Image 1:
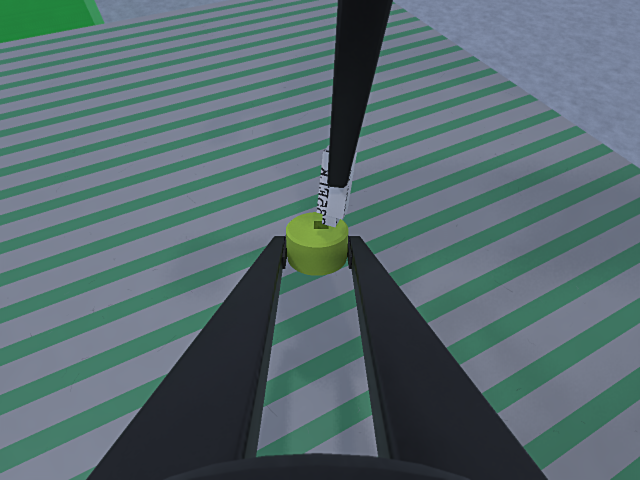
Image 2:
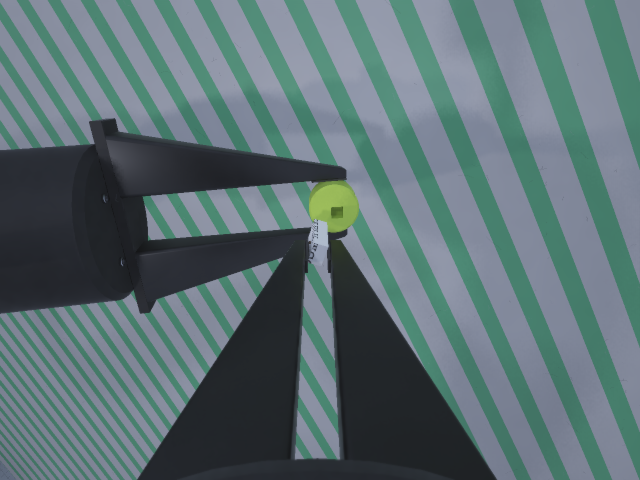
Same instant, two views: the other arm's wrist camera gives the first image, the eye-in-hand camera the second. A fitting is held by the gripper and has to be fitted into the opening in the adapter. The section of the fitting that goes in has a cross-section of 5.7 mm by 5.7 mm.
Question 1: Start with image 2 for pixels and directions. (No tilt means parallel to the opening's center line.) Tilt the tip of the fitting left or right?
Left
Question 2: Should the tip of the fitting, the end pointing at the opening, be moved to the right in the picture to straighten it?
No
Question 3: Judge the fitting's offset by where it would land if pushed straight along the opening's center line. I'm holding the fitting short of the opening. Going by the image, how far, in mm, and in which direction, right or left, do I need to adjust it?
11.2 mm, right
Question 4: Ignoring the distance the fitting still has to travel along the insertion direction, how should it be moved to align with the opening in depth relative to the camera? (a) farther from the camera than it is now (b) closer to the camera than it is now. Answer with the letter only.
b
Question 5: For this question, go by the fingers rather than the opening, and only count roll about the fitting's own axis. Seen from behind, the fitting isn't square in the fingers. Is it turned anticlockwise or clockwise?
clockwise
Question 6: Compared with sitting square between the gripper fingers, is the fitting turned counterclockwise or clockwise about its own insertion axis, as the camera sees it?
Clockwise
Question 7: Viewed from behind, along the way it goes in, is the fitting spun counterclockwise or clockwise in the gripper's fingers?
clockwise
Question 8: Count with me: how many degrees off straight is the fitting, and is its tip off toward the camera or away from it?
5 degrees, toward the camera.
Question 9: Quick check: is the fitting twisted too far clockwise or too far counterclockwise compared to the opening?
clockwise
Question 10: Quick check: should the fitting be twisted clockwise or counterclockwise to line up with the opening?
counterclockwise
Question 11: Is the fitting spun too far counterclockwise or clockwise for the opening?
Clockwise
